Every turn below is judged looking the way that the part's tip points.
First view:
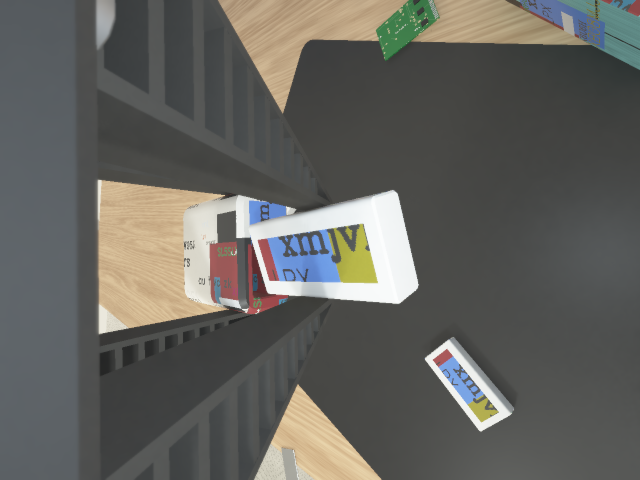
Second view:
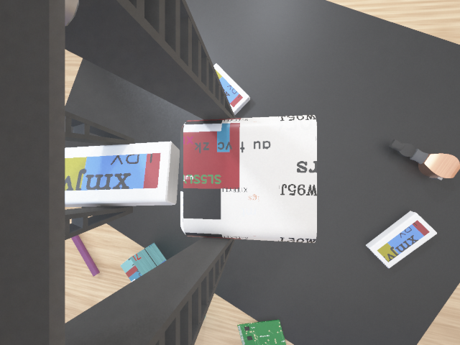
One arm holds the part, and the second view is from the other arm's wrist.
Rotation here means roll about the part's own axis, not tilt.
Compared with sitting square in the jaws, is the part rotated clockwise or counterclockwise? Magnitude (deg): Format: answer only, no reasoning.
16 deg counterclockwise
